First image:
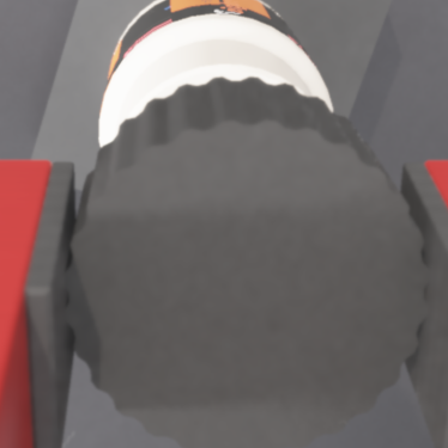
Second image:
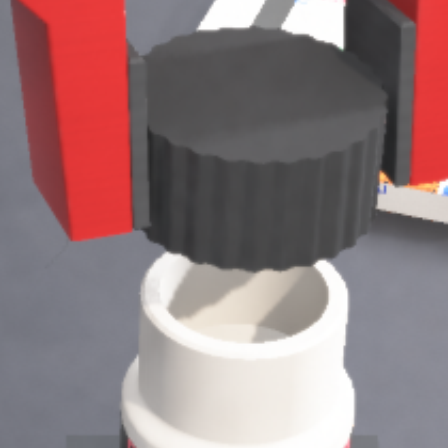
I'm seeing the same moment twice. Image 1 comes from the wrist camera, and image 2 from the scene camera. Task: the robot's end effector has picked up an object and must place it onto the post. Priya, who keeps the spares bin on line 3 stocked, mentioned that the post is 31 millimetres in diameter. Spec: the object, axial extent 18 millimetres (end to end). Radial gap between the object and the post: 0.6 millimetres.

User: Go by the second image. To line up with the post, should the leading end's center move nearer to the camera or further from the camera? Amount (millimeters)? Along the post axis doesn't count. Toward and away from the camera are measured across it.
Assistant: 0.0 mm
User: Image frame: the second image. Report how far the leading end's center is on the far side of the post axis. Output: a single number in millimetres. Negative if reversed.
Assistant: 0.0
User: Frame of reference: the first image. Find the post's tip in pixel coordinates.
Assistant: (225, 177)
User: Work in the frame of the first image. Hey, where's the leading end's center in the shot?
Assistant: (234, 226)
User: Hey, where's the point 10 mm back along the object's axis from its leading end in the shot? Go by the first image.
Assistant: (241, 262)
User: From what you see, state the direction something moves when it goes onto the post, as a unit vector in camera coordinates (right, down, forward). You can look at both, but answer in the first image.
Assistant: [-0.02, -0.23, 0.97]
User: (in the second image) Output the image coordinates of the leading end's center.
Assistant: (250, 197)
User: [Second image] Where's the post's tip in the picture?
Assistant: (244, 290)
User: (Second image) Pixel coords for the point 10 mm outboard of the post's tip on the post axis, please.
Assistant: (248, 236)
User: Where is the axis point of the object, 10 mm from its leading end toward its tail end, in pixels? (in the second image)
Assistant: (253, 138)
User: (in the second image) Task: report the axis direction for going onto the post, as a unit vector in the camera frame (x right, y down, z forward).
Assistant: [-0.08, 0.80, 0.59]
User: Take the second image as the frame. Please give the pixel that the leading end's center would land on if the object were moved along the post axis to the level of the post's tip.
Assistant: (244, 290)
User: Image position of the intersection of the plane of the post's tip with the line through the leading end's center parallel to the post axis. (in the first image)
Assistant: (225, 178)
